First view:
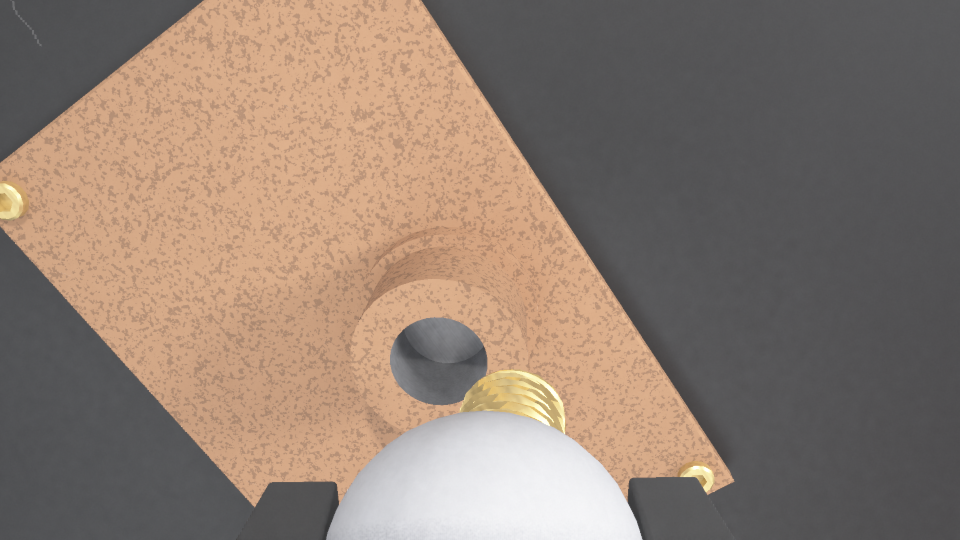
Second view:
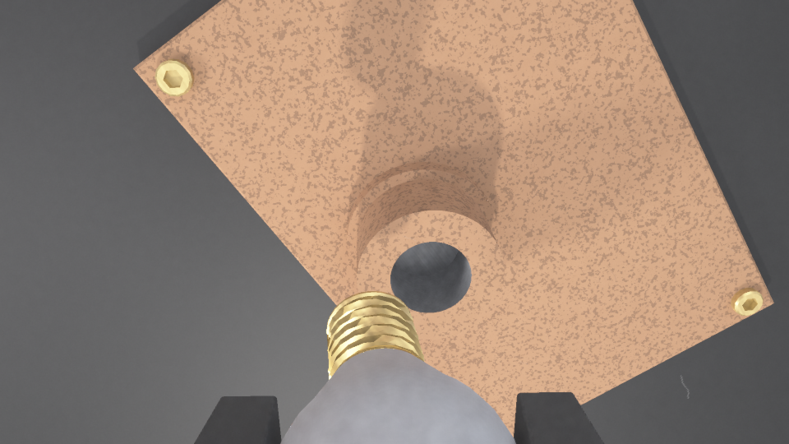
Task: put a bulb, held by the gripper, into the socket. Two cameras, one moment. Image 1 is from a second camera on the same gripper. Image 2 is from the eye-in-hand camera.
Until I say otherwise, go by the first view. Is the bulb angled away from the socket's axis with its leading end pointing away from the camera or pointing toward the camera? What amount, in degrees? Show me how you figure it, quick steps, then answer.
If it were straight, the bulb would be seen about 31° from end-on
It's seen about 28° from end-on
Its tail end leans 31 - 28 = 3° toward the camera, so its leading end points away from the camera
Answer: 3° away
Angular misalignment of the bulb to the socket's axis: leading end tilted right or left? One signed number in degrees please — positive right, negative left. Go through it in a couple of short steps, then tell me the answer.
Leading end at (513, 415)
20 mm back along its center line: (497, 503)
If it were straight, that would be at (513, 515)
The difference has a component of 17.2 px left
At about 9.47 px/mm, that's 17.2 / 9.47 = 1.8 mm
Its tail end leans asin(1.8 / 20) = 5° that way, so its leading end points right
Answer: 5
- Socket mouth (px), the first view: (438, 362)
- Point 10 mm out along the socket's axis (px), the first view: (431, 395)
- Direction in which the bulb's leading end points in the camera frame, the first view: [0.13, -0.27, 0.95]
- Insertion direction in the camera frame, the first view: [0.05, -0.34, 0.94]
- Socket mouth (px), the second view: (431, 278)
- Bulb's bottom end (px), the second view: (369, 324)
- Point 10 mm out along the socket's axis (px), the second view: (437, 308)
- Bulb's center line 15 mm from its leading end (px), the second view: (381, 393)
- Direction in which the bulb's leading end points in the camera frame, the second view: [-0.14, -0.48, 0.87]
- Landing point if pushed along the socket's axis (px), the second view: (368, 279)
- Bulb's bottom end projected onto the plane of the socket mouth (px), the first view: (513, 364)
